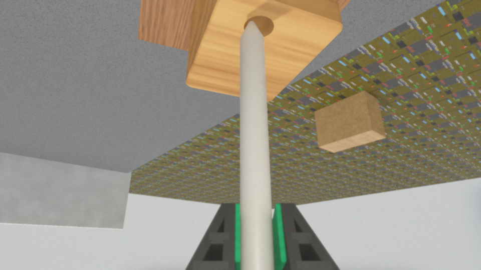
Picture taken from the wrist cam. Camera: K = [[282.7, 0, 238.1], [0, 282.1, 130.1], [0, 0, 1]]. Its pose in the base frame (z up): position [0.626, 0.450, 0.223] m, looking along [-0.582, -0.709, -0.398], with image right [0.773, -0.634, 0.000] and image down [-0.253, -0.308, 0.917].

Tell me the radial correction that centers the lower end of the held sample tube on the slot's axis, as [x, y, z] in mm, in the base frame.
[0.9, -3.8, 0.0]

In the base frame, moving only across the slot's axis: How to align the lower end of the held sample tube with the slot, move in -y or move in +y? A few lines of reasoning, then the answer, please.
Move right ≈ 2.9 mm, along [0.82, -0.57, 0.00]
Move away from the camera ≈ 2.6 mm, along [-0.57, -0.82, 0.00]
y: 2.9 × -0.57 + 2.6 × -0.82 = -3.8 mm
Final answer: -y

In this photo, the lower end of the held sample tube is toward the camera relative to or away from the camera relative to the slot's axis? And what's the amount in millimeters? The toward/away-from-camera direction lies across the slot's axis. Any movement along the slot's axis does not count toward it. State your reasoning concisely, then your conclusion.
Tip at (251, 23), slot at (258, 27)
Gap along the axis ≈ 0.1 mm
Pushed straight in, it lands at (251, 22)
Its miss has a component of 4.9 px toward the camera
Scale that way ≈ 1.85 px/mm
Offset = 4.9 / 1.85 = 2.6 mm
Final answer: Toward, 2.6 mm

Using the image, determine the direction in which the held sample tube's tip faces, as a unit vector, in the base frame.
[0.00, 0.00, -1.00]

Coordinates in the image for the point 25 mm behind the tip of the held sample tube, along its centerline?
(252, 76)

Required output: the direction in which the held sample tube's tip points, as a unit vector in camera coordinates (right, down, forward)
[0.00, -0.92, 0.40]

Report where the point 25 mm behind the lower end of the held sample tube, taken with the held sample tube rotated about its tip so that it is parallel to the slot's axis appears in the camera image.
(252, 76)

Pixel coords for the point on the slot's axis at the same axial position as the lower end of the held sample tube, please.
(258, 27)
